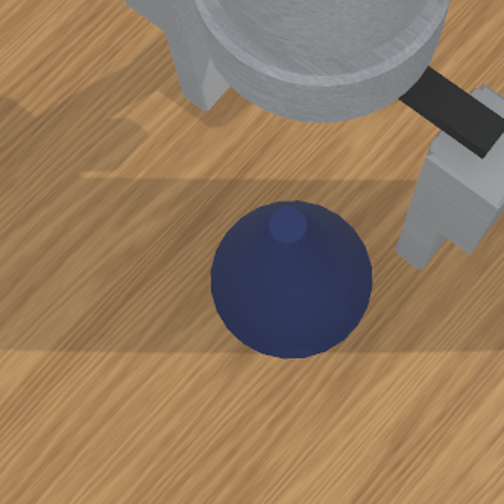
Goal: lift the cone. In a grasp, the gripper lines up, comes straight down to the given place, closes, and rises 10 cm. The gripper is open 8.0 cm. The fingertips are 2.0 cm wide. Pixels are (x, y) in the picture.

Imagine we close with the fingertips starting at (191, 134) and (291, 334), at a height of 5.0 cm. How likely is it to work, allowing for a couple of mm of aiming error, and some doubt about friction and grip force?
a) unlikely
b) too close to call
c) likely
b
